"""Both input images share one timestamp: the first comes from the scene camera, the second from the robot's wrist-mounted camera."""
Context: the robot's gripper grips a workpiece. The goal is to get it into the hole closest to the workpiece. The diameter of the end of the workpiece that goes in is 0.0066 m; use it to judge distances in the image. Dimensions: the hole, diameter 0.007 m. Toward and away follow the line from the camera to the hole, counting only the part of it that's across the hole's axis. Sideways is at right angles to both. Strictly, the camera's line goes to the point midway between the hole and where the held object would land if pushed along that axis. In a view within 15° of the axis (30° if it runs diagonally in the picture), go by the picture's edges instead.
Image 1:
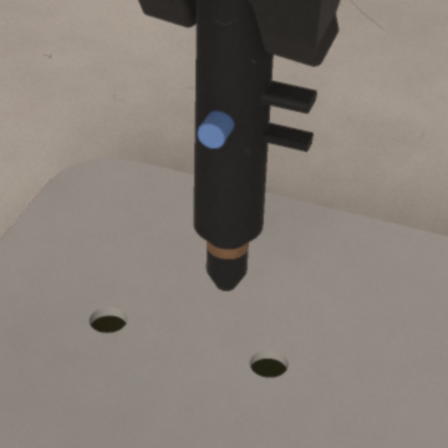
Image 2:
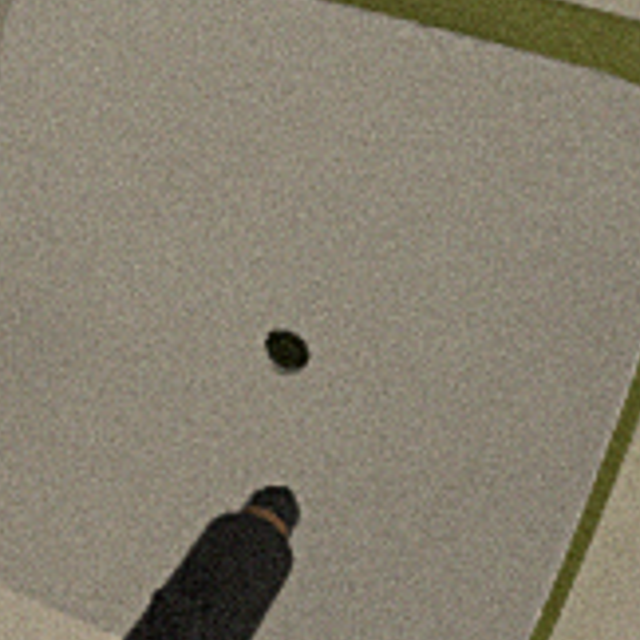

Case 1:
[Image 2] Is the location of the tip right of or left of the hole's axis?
Right
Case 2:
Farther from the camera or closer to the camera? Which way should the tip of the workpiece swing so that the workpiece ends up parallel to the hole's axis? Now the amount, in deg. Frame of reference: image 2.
0 deg
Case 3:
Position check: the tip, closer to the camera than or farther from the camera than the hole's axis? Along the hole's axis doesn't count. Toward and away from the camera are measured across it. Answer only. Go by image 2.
Farther
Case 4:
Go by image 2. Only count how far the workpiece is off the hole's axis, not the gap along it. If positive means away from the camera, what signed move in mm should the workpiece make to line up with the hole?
-2.7 mm
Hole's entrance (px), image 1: [269, 363]
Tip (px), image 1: [226, 284]
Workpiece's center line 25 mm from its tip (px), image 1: [230, 158]
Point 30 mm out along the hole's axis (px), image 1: [278, 233]
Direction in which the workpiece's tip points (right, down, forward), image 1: [-0.07, 0.80, 0.60]
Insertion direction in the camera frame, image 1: [-0.07, 0.80, 0.60]
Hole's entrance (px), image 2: [284, 352]
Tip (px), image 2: [282, 496]
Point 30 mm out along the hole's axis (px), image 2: [205, 456]
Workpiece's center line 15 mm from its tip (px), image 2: [239, 563]
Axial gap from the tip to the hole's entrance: 2.44 cm
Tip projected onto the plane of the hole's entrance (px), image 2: [337, 407]
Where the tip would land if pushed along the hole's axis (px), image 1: [222, 389]
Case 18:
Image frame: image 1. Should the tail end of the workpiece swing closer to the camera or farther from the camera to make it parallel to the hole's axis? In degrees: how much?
0 deg
